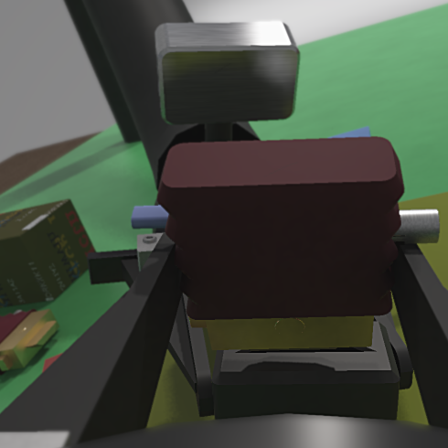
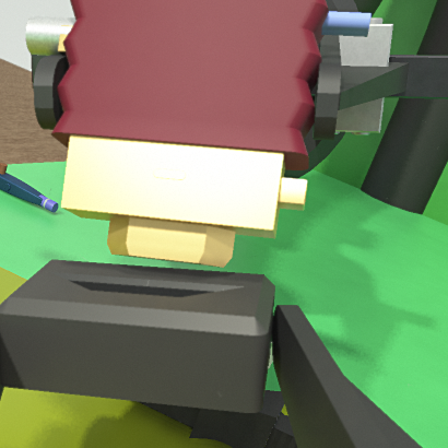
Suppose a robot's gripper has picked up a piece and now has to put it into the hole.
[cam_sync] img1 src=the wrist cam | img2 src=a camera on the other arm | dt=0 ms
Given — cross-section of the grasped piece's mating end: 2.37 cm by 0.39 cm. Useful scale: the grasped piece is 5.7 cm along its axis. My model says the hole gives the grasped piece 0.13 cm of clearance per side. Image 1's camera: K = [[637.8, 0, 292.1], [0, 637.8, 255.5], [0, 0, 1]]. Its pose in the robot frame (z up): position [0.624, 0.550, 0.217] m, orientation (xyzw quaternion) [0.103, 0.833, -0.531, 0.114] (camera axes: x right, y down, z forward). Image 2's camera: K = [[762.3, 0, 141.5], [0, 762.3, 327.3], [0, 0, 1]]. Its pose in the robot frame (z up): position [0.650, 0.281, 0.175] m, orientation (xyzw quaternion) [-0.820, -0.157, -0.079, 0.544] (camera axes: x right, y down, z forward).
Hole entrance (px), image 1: (305, 343)
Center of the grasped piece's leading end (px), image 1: (293, 344)
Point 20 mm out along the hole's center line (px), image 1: (305, 274)
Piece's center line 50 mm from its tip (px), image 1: (281, 191)
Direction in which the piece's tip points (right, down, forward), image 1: [0.05, 0.69, 0.72]
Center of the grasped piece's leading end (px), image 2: (164, 260)
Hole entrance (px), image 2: (140, 286)
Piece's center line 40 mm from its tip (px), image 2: (194, 41)
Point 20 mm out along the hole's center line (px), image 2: (141, 173)
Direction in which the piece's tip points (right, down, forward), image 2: [-0.13, 0.99, 0.02]
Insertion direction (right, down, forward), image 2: [-0.01, 0.93, 0.36]
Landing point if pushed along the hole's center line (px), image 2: (164, 277)
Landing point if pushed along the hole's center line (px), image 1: (293, 355)
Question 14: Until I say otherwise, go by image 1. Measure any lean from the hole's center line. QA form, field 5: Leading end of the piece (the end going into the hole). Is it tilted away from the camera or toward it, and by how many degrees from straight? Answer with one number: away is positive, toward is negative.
21.5°
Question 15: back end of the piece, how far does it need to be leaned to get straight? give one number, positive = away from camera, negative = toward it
+21.5°
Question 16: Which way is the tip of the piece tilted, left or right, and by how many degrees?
Right, 2.3 degrees
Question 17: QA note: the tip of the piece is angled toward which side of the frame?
Right
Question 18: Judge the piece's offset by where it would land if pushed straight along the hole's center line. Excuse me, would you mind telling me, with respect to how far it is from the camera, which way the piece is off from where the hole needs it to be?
Too near the camera
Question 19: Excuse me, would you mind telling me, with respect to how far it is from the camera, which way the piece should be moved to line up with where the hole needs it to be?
Farther from the camera
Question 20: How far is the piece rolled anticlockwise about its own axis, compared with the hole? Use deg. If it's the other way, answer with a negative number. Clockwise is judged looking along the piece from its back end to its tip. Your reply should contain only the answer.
-1.5
